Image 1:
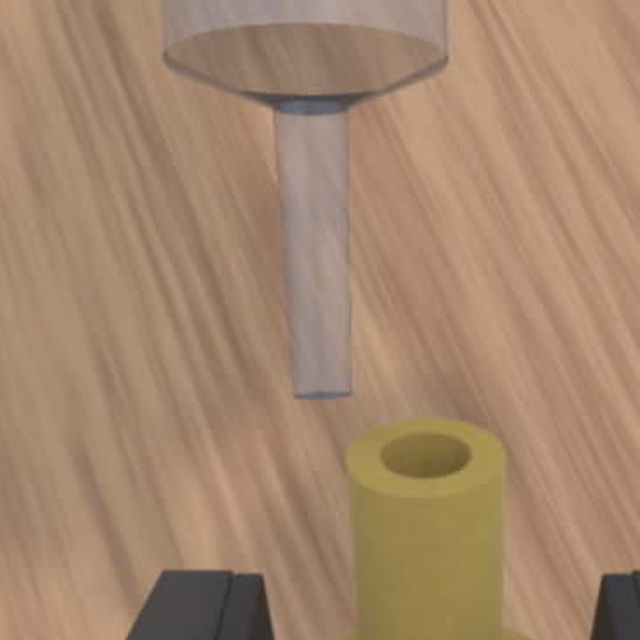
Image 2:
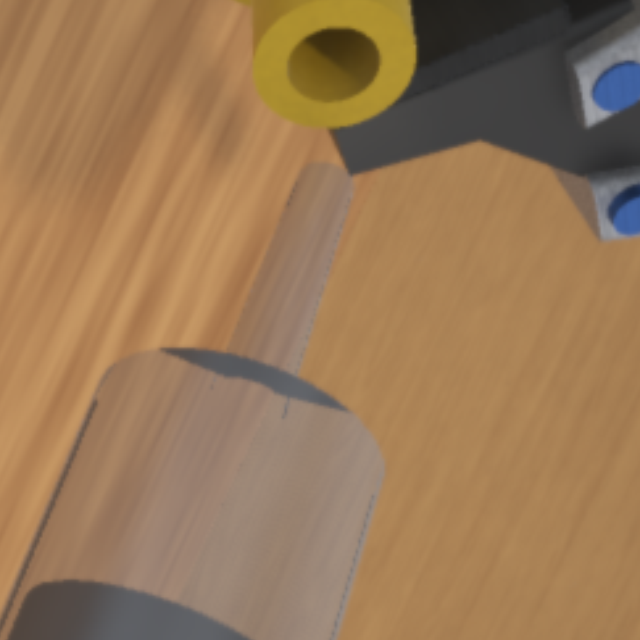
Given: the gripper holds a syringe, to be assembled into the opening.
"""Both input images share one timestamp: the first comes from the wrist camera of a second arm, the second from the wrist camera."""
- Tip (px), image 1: (322, 395)
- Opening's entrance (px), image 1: (425, 454)
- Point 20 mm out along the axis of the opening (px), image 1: (419, 171)
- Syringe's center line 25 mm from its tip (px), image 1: (308, 39)
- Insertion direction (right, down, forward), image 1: [0.02, 0.92, 0.38]
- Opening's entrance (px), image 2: (333, 65)
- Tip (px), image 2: (326, 181)
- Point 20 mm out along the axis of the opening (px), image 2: (346, 265)
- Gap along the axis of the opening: 4 mm
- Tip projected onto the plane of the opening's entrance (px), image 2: (324, 150)
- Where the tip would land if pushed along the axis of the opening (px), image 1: (325, 438)
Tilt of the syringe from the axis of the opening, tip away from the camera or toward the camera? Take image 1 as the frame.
Toward
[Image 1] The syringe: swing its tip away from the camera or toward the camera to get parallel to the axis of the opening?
Away
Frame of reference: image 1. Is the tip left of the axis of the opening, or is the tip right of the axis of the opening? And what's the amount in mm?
Left, 7 mm
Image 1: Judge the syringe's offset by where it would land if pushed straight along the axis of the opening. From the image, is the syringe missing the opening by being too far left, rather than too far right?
Yes
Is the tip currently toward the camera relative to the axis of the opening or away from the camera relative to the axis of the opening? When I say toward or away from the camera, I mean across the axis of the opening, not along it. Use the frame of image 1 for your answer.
Away
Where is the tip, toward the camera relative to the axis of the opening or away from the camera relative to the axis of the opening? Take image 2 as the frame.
Away
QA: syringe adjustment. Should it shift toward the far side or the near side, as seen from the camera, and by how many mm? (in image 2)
Near side, 8 mm
